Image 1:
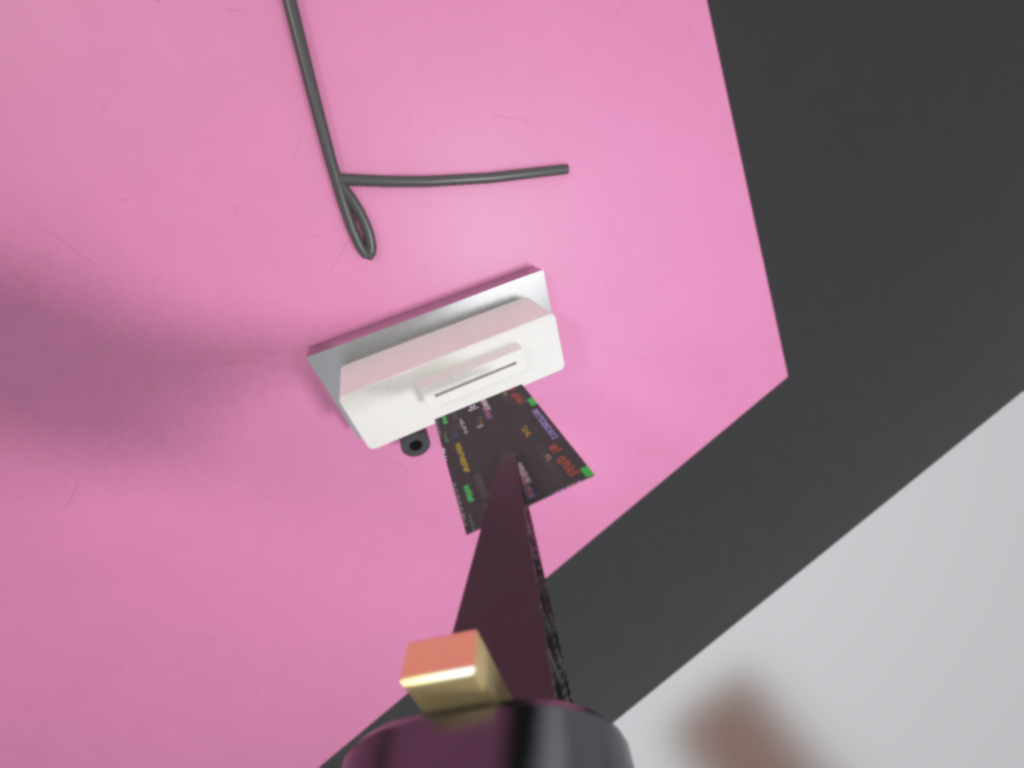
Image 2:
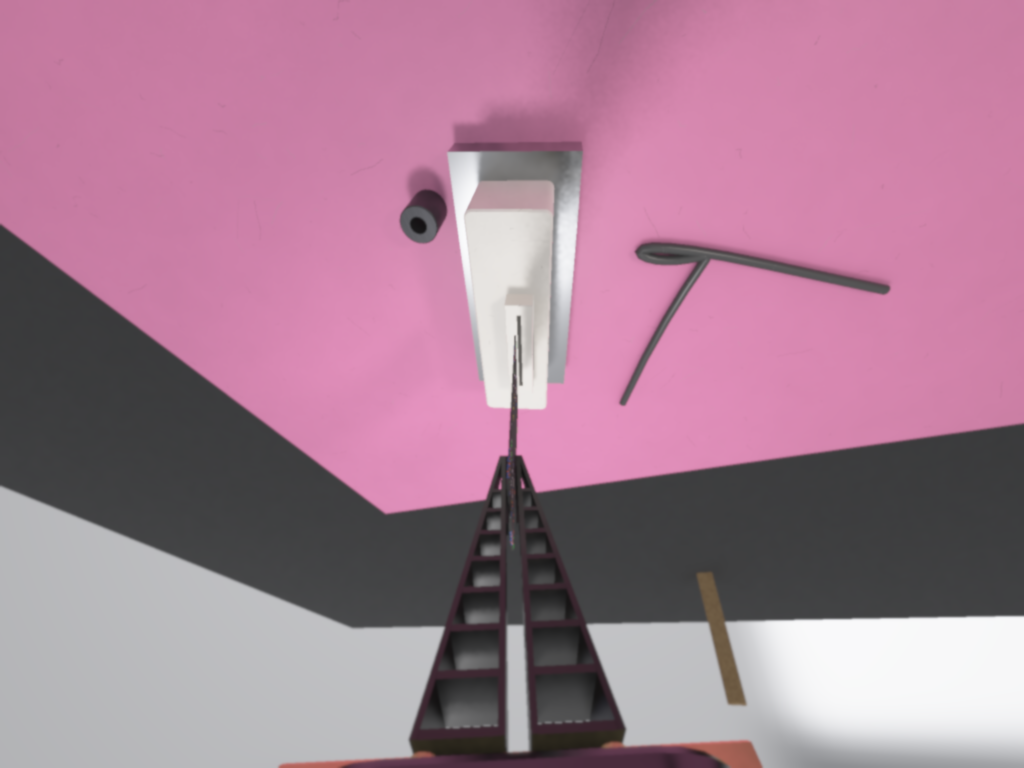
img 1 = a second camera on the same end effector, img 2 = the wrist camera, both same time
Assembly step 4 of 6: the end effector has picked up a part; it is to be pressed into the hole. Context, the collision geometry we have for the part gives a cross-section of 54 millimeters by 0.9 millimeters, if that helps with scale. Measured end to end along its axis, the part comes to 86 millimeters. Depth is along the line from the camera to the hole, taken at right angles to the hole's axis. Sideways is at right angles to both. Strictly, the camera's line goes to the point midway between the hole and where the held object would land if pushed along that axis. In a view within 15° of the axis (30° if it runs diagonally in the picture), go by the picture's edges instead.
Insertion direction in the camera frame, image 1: [-0.36, -0.46, 0.81]
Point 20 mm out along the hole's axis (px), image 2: (517, 376)
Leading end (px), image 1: (479, 401)
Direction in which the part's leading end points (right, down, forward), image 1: [-0.33, -0.42, 0.85]

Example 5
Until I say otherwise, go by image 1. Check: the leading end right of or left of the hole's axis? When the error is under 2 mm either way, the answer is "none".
Left

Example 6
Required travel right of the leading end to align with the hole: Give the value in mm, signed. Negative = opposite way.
5
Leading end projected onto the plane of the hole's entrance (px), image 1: (468, 382)
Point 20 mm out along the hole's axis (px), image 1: (485, 394)
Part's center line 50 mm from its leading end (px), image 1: (504, 450)
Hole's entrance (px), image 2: (519, 353)
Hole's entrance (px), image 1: (476, 379)
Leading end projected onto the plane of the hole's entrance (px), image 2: (519, 346)

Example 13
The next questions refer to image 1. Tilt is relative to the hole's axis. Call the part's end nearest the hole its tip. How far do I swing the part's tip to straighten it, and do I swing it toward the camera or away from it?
3.4°, toward the camera
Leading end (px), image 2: (516, 374)

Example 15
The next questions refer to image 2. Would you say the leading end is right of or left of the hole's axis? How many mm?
Left, 1 mm

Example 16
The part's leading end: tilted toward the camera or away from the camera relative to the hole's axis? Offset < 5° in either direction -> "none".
none
